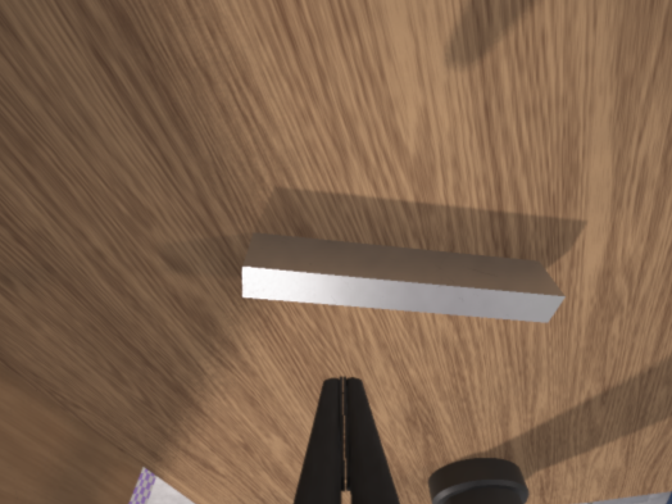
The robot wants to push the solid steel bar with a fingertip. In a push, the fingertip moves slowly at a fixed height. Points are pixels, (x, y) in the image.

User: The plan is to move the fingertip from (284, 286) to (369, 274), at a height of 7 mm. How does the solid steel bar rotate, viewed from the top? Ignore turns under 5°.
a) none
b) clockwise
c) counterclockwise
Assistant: b
